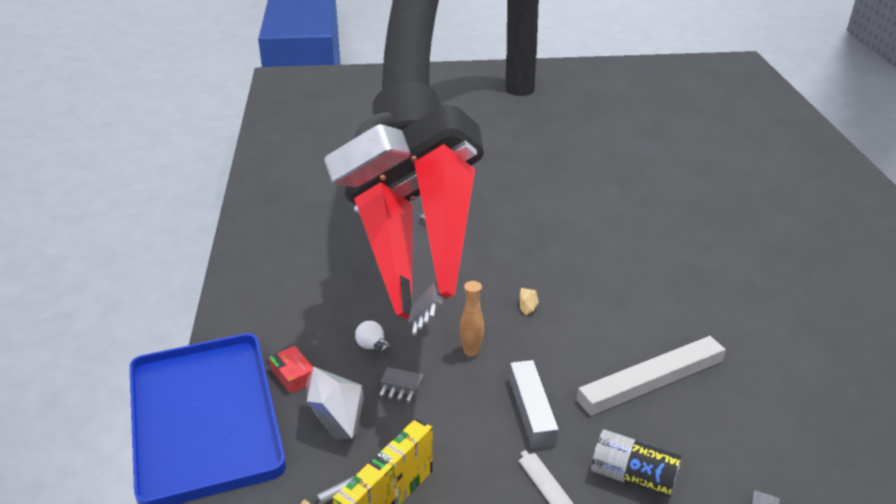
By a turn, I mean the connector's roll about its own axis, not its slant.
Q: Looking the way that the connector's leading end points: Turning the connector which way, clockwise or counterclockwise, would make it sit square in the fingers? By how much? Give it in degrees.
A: 18° counterclockwise
